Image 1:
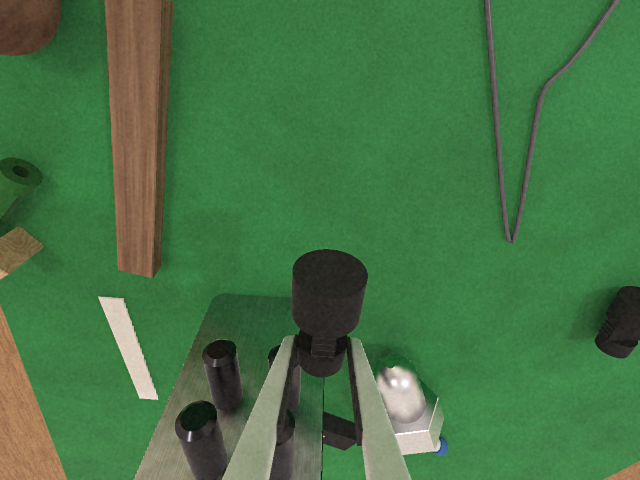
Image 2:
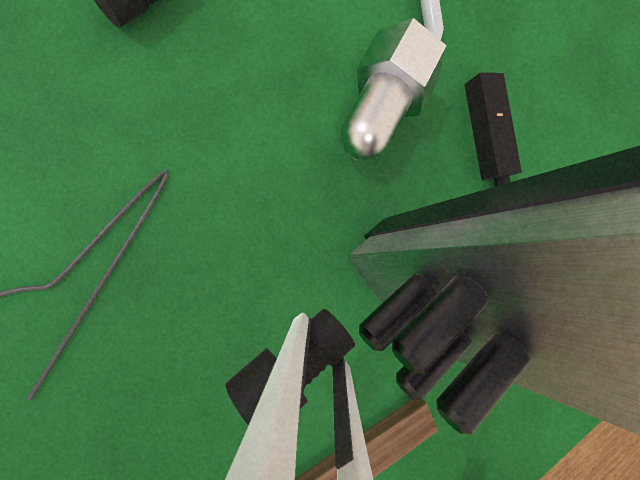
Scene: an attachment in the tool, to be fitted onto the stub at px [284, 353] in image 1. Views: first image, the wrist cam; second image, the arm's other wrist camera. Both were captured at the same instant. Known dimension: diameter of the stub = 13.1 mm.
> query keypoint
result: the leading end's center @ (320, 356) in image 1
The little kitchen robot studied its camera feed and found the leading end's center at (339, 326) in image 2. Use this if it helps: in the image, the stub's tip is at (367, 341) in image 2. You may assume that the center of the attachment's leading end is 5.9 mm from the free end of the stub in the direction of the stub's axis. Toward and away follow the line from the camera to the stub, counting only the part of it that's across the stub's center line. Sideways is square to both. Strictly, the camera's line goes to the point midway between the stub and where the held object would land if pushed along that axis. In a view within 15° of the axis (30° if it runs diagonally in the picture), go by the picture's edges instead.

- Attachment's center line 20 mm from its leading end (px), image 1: (324, 319)
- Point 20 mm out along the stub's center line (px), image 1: (284, 317)
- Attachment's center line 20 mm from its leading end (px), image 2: (296, 365)
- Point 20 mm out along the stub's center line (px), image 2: (328, 379)
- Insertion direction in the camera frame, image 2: [0.75, -0.61, 0.27]
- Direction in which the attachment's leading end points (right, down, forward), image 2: [0.76, -0.60, 0.27]
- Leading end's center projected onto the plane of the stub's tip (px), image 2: (350, 315)
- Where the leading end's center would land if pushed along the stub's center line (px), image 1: (319, 366)
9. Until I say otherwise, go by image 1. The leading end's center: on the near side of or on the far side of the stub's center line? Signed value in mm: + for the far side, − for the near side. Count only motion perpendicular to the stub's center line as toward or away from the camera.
-5.5
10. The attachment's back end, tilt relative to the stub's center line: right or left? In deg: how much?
1 deg right
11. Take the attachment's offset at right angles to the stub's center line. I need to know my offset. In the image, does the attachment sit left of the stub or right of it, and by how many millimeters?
Right of it, 13.6 mm
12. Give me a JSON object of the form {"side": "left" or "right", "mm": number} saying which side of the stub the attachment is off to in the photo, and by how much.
{"side": "right", "mm": 13.6}
